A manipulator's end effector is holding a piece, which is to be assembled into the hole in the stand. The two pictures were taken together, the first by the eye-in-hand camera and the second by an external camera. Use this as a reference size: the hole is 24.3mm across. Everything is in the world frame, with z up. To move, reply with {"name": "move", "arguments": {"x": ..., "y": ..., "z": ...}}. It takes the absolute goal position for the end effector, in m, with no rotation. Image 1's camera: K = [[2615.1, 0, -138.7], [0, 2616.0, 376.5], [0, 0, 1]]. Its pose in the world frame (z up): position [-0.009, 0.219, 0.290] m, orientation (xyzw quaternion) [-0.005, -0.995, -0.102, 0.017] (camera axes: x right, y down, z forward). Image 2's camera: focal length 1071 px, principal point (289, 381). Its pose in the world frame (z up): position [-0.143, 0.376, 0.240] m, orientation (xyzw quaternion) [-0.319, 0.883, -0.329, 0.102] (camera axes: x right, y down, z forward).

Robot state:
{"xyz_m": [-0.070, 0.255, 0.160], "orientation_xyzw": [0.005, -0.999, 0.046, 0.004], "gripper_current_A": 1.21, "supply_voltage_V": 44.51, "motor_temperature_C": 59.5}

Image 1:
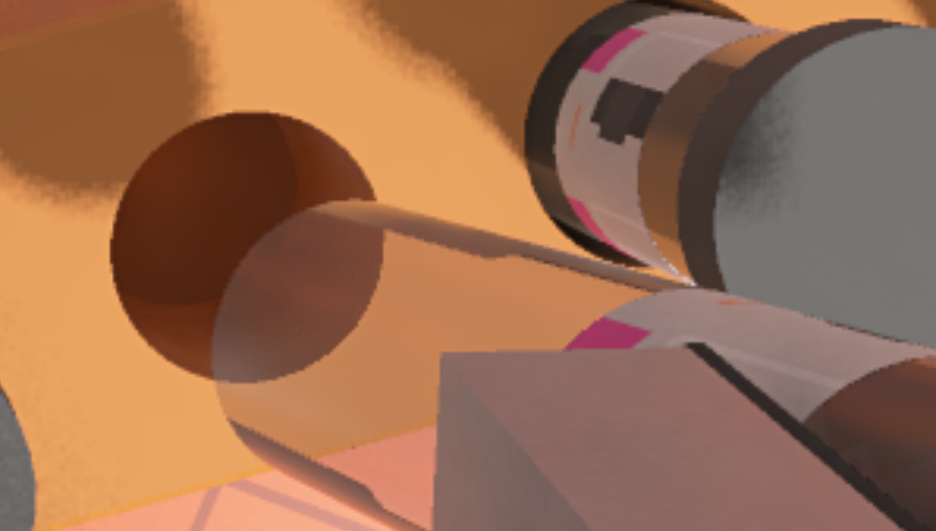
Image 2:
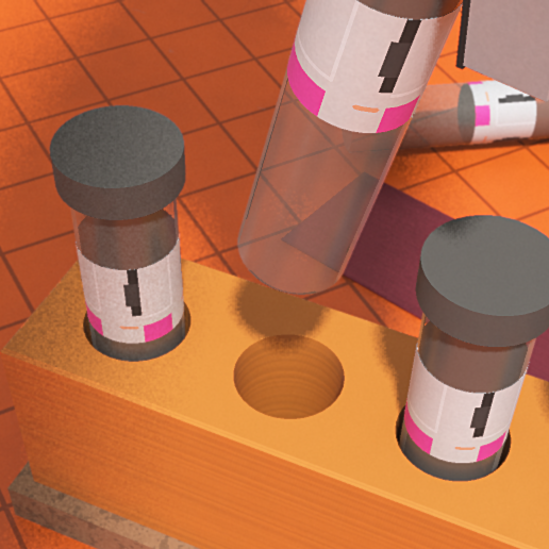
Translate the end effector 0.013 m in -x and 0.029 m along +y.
{"name": "move", "arguments": {"x": -0.083, "y": 0.284, "z": 0.160}}
